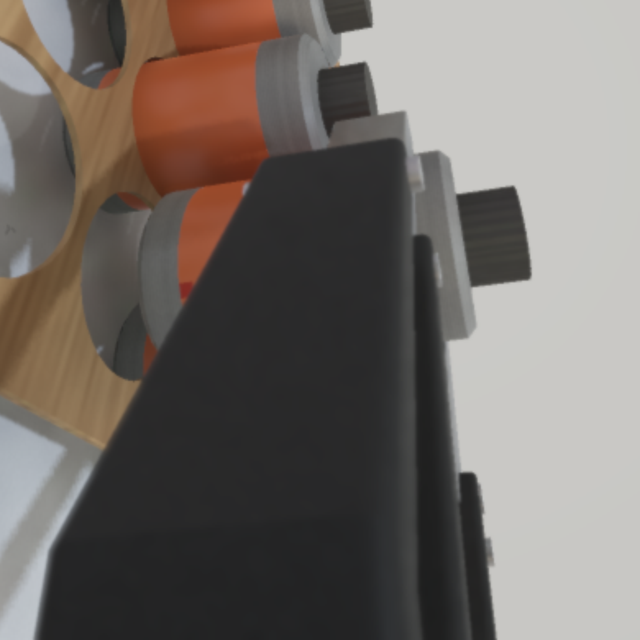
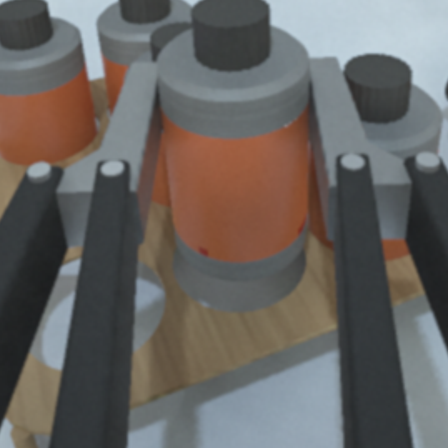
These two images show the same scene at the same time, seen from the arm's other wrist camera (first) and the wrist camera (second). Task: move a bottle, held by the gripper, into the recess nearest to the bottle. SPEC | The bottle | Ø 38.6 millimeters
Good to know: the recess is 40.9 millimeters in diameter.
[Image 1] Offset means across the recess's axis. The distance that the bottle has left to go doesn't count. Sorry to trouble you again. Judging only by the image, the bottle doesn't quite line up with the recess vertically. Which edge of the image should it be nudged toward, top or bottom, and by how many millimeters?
Top, 1 mm
